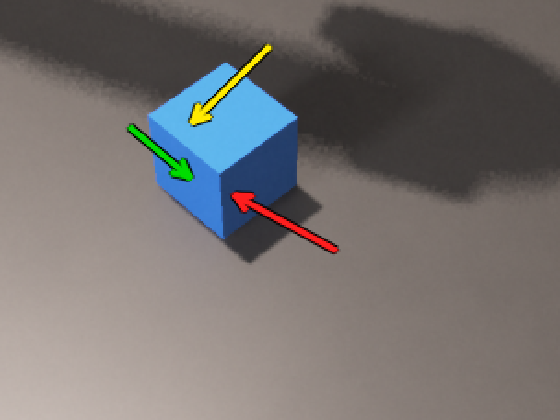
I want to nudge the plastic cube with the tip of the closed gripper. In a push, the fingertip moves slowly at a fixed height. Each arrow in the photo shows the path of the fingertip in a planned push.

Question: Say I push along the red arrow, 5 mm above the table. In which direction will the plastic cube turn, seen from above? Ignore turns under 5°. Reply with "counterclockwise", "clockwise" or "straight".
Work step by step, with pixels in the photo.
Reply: The push goes from (334, 249) to (235, 195).
In the photo, it goes mostly left.
The center of mass is at (224, 150). Projected to the push's height, it's at (226, 176).
The push's line passes below the center of mass.
Pushing left, below the center of mass, turns it clockwise.
Answer: clockwise
